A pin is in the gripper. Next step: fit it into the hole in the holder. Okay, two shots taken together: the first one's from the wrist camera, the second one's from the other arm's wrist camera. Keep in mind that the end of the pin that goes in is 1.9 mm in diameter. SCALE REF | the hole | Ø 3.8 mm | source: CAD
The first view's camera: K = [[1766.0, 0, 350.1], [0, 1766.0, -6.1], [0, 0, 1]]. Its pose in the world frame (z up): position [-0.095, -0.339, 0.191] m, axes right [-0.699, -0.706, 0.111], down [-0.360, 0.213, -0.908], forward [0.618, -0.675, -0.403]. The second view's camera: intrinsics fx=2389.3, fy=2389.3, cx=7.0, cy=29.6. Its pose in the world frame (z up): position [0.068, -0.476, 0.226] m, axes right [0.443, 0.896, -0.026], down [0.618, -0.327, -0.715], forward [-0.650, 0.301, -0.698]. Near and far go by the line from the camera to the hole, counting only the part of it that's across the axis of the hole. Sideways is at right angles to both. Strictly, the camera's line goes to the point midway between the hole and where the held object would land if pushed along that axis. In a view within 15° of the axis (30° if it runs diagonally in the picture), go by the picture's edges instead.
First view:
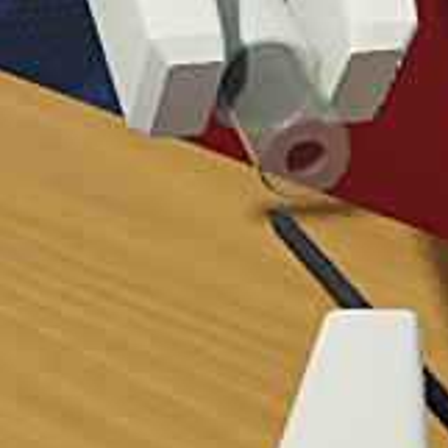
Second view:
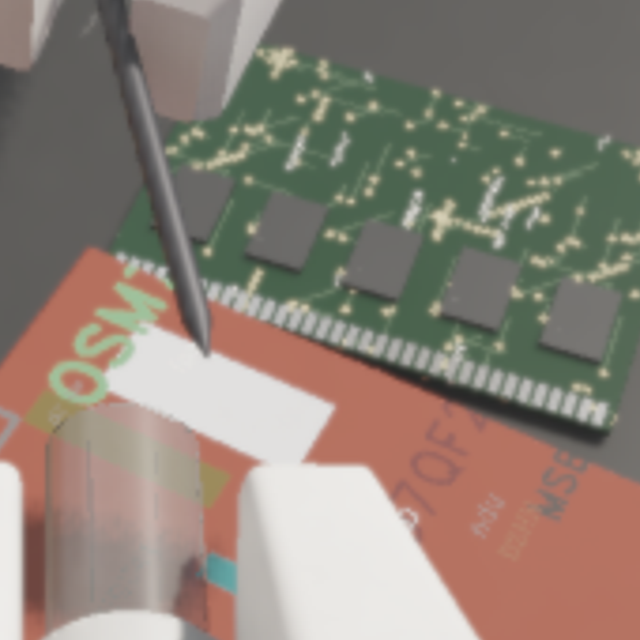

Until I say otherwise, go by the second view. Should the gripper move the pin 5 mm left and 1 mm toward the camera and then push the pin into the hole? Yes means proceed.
No. Swing the pin's tail end 9.4° right and 3.0° away from the camera, pivoting on its tip. Then make that move, and push it straight in.
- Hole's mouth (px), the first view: [306, 158]
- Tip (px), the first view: [268, 208]
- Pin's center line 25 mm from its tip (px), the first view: [416, 375]
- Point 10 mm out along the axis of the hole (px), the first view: [340, 220]
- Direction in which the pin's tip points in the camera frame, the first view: [-0.46, -0.38, 0.80]
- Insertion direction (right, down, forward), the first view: [-0.30, -0.43, 0.85]
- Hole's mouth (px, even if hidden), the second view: [121, 445]
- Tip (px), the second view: [207, 359]
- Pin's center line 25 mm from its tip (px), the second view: [124, 53]
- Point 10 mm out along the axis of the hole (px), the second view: [117, 308]
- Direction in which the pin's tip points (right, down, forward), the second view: [0.16, 0.71, -0.69]
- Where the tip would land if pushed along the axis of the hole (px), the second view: [213, 451]
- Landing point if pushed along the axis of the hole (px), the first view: [248, 168]
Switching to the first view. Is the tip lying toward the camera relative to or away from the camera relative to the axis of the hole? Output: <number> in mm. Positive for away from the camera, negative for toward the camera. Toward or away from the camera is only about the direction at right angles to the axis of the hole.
-2
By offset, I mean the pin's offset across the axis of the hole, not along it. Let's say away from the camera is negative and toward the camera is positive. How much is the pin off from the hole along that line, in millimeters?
+2 mm
